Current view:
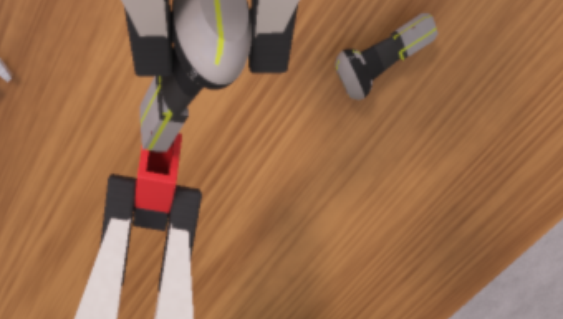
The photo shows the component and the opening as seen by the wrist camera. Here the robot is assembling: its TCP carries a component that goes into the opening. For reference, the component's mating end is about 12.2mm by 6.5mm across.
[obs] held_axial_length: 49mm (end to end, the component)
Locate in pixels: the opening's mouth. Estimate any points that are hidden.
(160, 154)

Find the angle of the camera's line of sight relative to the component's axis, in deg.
37°

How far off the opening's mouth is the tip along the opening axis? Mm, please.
9.9 mm

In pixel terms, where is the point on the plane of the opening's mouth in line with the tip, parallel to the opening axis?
(147, 155)

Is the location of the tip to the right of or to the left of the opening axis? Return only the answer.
Left

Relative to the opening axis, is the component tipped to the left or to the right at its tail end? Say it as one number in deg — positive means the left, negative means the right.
-13

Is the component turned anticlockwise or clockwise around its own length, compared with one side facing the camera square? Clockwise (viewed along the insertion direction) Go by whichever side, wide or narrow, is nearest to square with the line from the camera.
Anticlockwise

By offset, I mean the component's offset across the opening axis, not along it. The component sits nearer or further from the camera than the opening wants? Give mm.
Nearer, 1.0 mm.

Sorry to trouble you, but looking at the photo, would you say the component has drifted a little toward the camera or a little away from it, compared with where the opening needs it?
toward

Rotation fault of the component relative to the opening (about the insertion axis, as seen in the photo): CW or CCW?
CCW

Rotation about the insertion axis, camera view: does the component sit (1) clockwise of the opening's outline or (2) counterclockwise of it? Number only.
2

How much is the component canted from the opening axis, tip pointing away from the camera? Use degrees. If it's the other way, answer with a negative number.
0
